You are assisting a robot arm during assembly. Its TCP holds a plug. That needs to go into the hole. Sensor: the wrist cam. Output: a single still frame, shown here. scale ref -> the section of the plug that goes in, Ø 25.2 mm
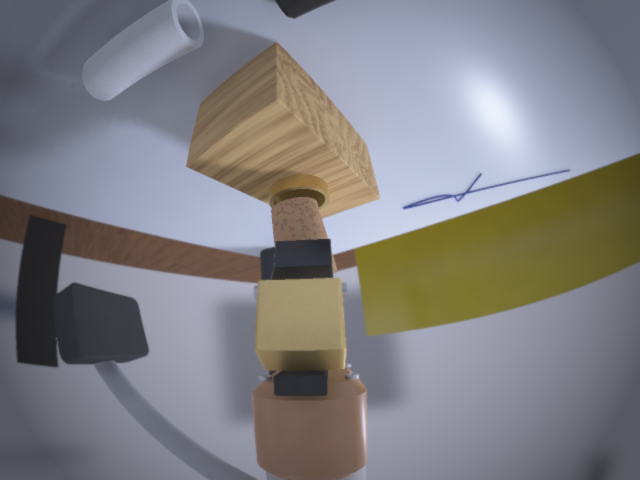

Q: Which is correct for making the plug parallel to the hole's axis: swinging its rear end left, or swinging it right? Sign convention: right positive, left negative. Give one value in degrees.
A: -6

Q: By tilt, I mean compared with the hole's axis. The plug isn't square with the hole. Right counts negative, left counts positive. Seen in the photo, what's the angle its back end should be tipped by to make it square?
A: 6°

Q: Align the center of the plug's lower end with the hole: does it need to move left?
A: no

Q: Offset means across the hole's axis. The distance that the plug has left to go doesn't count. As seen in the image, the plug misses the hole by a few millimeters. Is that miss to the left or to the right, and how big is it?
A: To the left, 3 mm

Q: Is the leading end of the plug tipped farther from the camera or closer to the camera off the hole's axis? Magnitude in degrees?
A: 4 deg closer

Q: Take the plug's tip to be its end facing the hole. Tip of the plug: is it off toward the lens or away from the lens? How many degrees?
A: Toward the lens, 4°
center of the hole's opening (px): (299, 202)
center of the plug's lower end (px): (294, 207)
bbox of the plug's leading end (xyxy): [271, 197, 316, 216]
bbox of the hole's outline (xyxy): [273, 188, 325, 213]
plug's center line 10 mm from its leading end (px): (298, 226)
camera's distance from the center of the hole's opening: 12.6 cm
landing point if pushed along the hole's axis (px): (293, 201)
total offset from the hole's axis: 3 mm
